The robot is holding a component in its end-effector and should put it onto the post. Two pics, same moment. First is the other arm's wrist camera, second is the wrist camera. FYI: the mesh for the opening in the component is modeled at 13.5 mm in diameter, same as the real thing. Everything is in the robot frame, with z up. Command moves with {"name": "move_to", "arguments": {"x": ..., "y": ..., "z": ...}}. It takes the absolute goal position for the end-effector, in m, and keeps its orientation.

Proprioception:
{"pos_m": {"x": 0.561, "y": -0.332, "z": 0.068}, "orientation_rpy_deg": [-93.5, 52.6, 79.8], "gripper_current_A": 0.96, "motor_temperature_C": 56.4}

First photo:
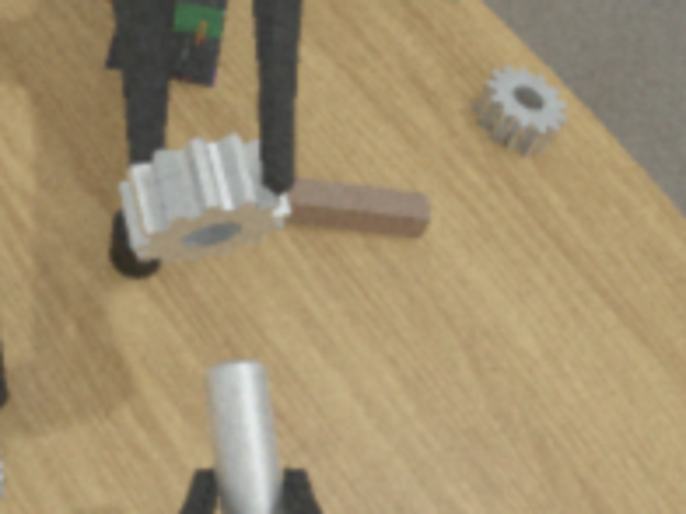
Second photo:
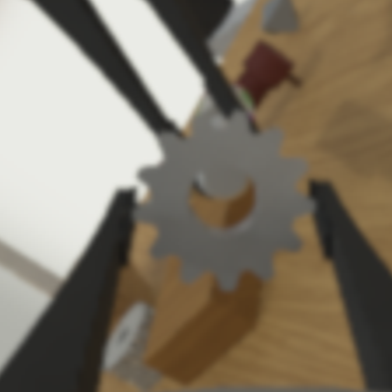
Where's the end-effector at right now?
{"x": 0.561, "y": -0.332, "z": 0.068}
